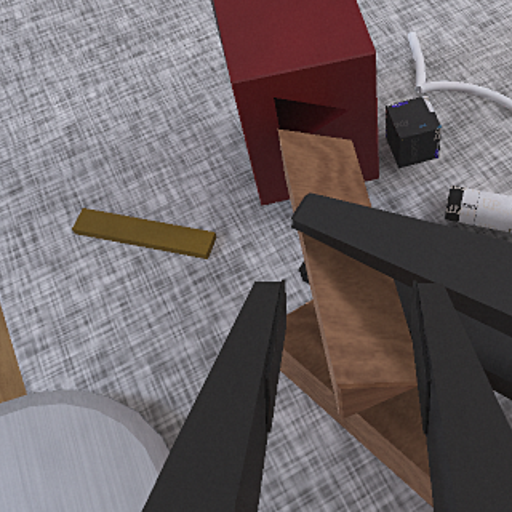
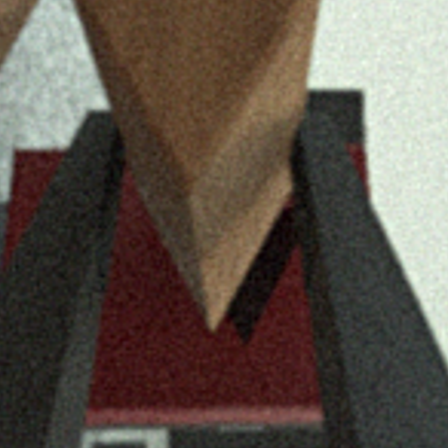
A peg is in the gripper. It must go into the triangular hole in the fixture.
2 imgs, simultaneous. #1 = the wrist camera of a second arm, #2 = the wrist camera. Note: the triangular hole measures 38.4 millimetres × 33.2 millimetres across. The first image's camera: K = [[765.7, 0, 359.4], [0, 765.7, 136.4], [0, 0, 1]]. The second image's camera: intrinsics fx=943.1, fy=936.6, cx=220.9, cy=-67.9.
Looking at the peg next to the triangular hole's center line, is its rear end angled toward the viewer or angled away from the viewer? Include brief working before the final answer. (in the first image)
If it were straight, the peg would be seen about 52° from end-on
It's seen about 54° from end-on
Its rear end leans 54 - 52 = 2° away from the viewer, so its tip points toward the viewer
Answer: away
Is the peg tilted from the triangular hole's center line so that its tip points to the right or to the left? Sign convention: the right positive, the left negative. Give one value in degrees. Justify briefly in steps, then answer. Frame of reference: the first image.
Tip at (304, 147)
50 mm back along its center line: (328, 241)
If it were straight, that would be at (329, 239)
The difference has a component of 1.8 px to the left
At about 2.42 px/mm, that's 1.8 / 2.42 = 0.7 mm
Its rear end leans asin(0.7 / 50) = 1° that way, so its tip points to the right
Answer: 1
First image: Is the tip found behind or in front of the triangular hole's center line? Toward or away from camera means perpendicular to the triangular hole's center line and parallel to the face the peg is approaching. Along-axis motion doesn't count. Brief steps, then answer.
Tip at (304, 147), triangular hole at (302, 120)
Gap along the axis ≈ 10.0 mm
Pushed straight in, it lands at (300, 131)
Its miss has a component of 10.1 px away from the viewer
Scale that way ≈ 1.39 px/mm
Offset = 10.1 / 1.39 = 7.3 mm
Answer: behind
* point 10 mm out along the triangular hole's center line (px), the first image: (307, 136)
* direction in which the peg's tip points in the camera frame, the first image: [-0.24, -0.77, 0.59]
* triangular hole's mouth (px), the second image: (243, 252)
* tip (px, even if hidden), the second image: (213, 236)
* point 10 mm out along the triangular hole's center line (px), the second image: (244, 243)
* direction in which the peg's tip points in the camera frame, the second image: [0.02, 0.51, 0.86]
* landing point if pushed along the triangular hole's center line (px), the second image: (213, 244)
